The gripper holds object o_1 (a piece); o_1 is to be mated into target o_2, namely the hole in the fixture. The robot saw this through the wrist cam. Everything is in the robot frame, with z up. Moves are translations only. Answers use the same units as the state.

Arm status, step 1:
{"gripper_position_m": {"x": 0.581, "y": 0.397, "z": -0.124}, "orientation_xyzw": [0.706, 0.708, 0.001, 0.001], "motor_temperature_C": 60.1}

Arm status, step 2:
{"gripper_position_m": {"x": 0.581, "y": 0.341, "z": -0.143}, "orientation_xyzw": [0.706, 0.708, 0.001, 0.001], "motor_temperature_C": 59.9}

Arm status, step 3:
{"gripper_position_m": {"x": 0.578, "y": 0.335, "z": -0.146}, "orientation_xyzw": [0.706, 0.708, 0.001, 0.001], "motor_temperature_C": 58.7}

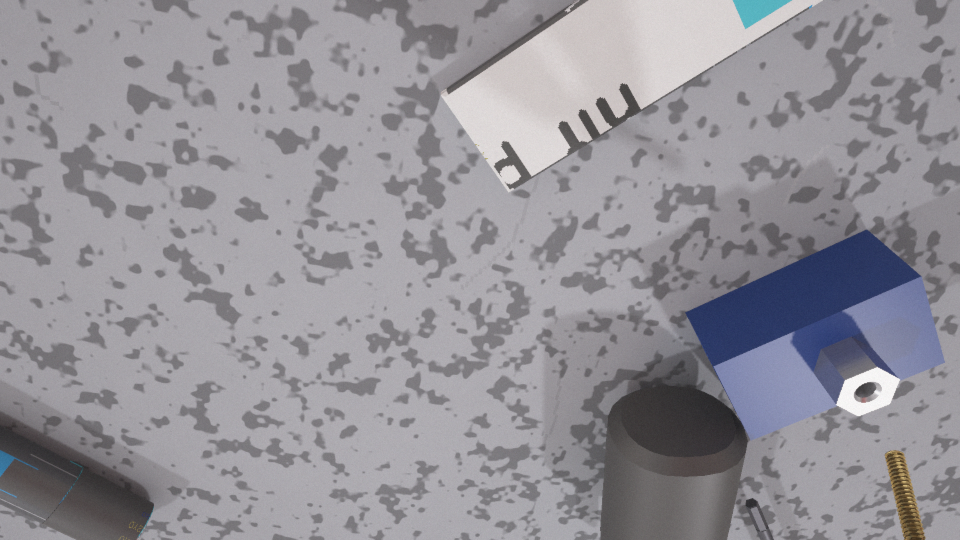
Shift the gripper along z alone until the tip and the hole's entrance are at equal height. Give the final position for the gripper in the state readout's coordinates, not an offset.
{"x": 0.578, "y": 0.335, "z": -0.160}
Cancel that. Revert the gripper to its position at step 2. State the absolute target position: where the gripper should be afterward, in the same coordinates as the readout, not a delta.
{"x": 0.581, "y": 0.341, "z": -0.143}
